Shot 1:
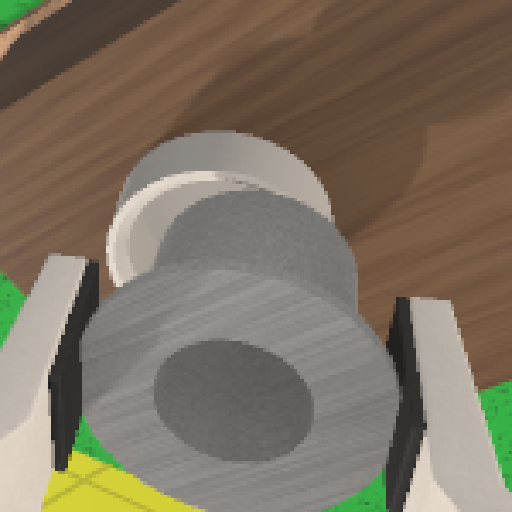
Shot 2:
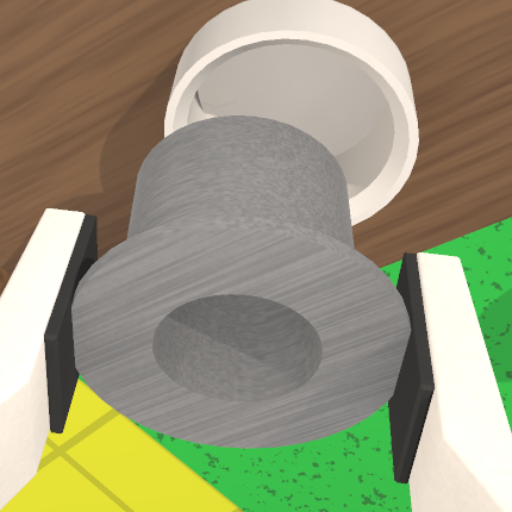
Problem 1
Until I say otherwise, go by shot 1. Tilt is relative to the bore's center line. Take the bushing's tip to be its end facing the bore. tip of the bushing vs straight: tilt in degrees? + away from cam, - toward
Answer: +4.0°
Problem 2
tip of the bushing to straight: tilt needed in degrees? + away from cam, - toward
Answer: -4.0°
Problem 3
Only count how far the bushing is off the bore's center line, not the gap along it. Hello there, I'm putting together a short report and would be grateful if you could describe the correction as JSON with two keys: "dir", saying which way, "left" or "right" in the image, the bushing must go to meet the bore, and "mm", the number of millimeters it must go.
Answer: {"dir": "left", "mm": 6.2}
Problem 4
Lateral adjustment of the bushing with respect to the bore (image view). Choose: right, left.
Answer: Left
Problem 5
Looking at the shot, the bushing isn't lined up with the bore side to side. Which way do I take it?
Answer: Left
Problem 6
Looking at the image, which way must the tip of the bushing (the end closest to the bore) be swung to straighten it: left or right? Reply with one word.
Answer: left
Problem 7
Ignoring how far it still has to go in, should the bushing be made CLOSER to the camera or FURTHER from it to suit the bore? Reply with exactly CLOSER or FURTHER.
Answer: FURTHER
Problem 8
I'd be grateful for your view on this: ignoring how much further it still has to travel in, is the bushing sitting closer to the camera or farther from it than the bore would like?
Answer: closer
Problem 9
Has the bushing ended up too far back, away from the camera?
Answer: No
